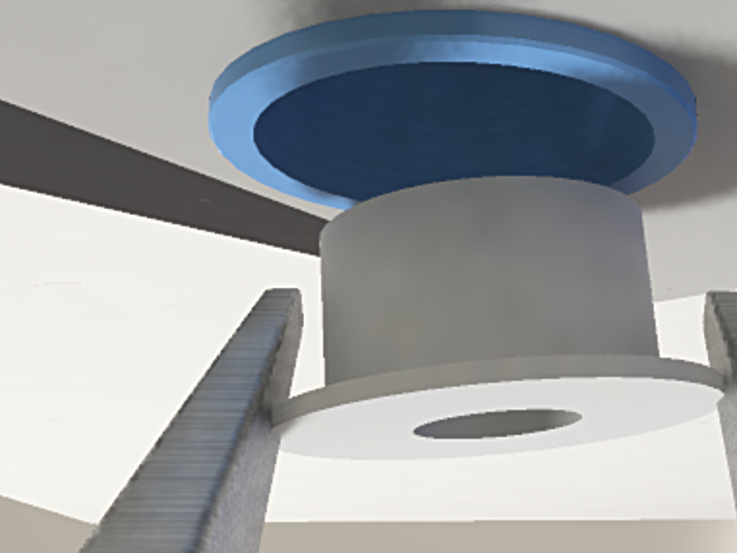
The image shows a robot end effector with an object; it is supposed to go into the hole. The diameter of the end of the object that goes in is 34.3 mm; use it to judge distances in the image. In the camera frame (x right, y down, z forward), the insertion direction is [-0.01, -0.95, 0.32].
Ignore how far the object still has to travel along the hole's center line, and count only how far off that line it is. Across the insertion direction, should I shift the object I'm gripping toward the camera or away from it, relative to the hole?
I should shift it toward the camera.

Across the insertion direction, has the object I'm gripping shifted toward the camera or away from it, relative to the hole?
It has shifted away from the camera.

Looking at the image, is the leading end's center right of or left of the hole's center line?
Right

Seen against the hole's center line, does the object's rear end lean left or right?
Right

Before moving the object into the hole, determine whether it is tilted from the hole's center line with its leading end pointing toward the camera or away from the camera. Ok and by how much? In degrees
0 degrees

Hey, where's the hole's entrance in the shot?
(456, 148)

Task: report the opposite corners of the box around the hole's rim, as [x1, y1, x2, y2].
[254, 61, 654, 211]

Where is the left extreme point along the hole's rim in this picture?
(255, 146)

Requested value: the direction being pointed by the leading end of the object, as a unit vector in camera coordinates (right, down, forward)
[-0.09, -0.94, 0.32]

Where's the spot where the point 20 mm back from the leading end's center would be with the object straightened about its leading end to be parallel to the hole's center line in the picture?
(482, 421)

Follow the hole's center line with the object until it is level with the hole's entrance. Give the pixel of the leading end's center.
(482, 196)
